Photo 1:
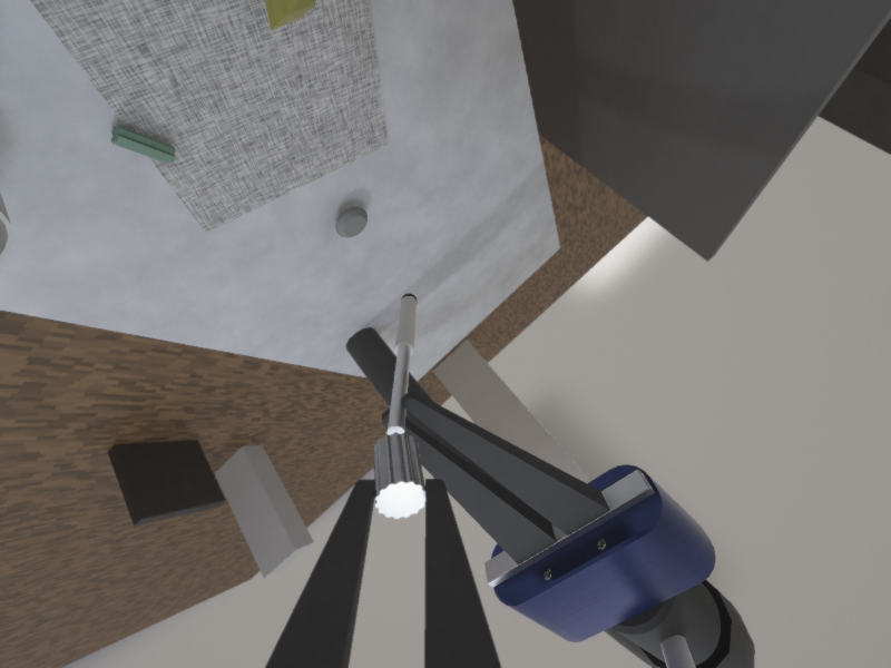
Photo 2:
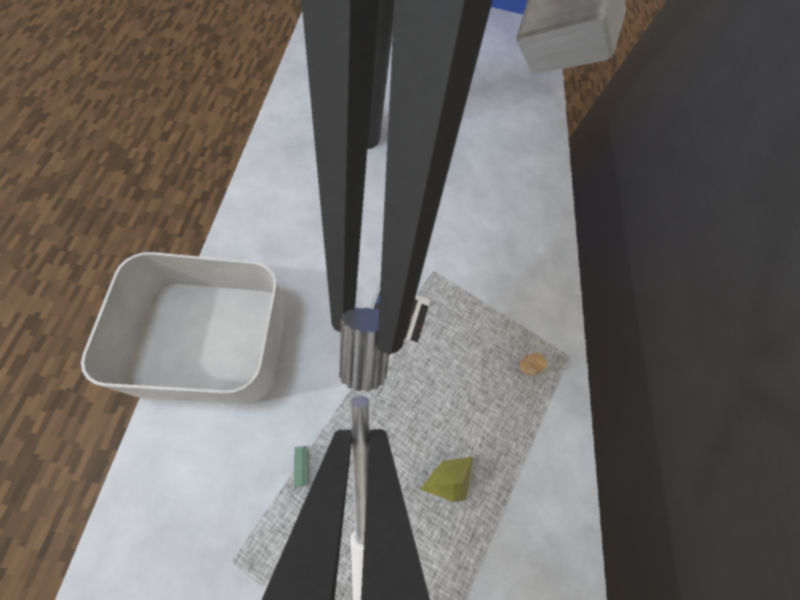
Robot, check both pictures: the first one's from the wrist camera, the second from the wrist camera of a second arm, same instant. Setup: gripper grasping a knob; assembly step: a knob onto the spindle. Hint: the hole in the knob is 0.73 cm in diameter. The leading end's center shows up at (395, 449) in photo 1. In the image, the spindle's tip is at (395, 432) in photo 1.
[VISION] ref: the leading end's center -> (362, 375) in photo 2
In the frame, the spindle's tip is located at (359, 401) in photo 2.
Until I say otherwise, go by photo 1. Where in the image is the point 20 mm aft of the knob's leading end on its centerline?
(400, 492)
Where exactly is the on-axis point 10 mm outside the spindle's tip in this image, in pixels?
(394, 450)
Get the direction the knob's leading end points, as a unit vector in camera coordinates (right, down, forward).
[-0.17, -0.47, 0.87]
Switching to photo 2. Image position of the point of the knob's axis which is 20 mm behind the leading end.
(366, 327)
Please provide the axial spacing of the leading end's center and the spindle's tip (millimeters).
10.5 mm
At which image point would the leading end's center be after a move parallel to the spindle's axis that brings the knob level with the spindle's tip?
(363, 400)
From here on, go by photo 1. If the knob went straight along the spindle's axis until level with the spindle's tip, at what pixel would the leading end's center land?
(397, 430)
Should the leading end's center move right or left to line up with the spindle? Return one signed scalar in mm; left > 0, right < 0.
+0.7
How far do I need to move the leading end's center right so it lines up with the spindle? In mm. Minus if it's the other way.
-0.7
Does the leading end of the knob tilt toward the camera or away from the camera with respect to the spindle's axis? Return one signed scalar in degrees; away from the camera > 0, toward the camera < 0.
-1
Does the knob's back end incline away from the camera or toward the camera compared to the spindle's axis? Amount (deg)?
Away, 1°
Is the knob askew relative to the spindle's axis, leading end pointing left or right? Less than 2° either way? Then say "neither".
Left
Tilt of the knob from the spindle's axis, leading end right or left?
Left
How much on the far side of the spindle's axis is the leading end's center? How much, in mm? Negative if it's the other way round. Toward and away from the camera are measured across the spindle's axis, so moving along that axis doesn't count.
-1.1
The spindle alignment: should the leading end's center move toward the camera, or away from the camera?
Away
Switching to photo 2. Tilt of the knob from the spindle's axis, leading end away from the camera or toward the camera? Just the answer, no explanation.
Away
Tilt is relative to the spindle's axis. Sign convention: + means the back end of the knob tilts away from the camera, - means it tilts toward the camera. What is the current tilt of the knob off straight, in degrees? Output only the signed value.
-7
